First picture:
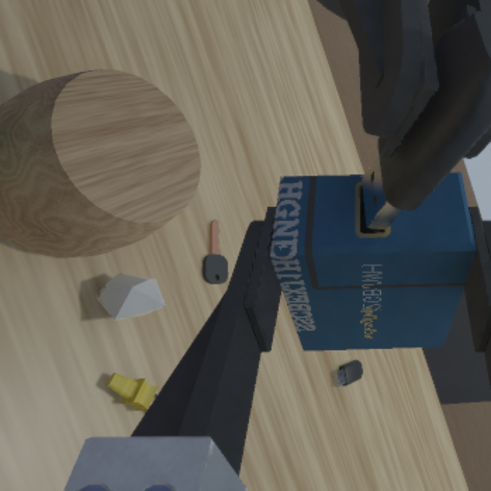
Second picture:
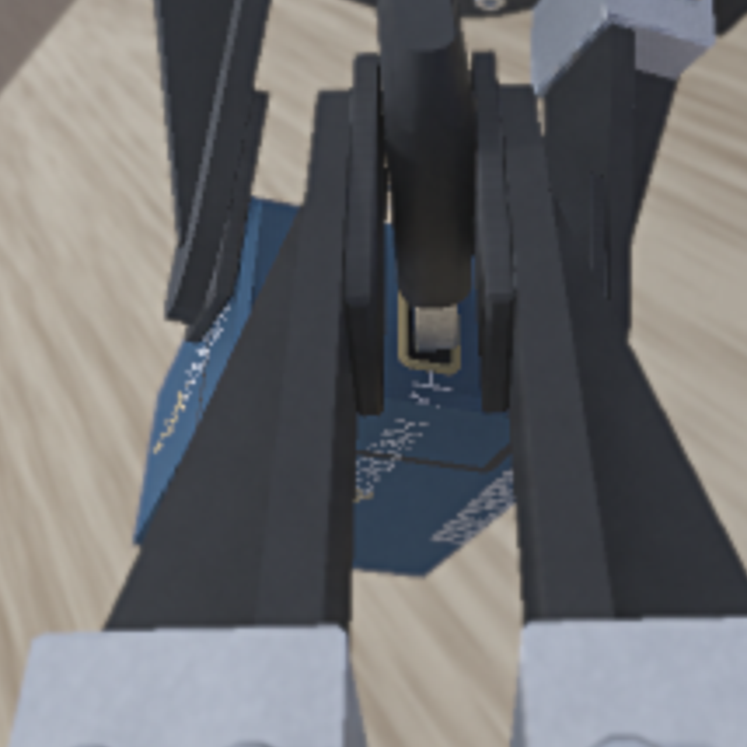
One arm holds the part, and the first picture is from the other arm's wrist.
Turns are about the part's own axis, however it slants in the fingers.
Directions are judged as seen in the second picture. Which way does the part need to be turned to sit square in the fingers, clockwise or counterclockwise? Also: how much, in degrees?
Clockwise, 5°
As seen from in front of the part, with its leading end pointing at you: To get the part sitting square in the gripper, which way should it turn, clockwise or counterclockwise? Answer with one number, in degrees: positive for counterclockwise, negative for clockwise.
5
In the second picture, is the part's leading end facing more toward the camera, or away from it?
Away
